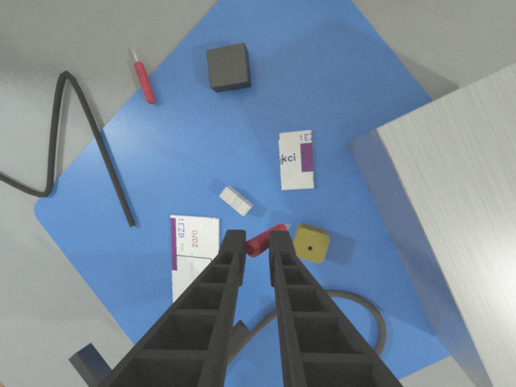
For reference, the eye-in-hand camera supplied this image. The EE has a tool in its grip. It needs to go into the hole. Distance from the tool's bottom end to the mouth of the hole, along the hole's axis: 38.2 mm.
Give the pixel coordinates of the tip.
[290, 224]
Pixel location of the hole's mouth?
[310, 248]
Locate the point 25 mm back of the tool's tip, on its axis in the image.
[274, 234]
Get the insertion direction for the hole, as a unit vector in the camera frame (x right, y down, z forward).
[0.18, -0.12, 0.98]
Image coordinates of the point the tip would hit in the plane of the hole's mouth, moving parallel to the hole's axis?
[291, 212]
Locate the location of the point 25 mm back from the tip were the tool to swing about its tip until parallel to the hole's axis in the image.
[288, 236]
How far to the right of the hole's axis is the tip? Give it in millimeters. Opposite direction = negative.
-13.9
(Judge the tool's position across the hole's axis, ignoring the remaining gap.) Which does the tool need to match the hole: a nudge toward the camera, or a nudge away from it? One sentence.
It needs a nudge away from the camera.
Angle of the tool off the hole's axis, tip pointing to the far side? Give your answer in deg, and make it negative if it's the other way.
2
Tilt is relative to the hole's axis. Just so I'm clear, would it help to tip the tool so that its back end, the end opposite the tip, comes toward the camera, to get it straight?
No
